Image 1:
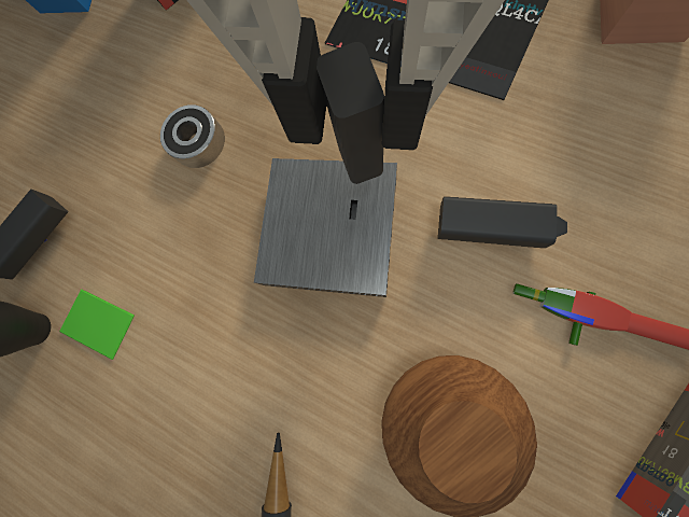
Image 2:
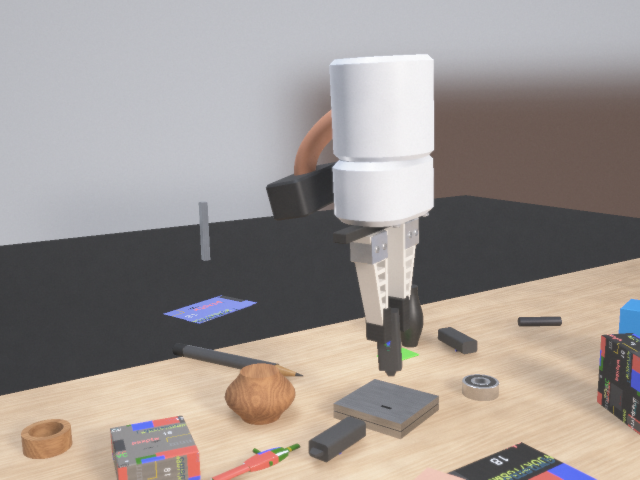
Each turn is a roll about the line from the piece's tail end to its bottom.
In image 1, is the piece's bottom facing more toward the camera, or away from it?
away
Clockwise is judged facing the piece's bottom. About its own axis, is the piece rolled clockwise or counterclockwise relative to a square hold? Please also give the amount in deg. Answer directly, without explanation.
25 deg clockwise
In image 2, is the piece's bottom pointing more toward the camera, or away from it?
away
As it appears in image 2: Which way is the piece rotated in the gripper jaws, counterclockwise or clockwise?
counterclockwise
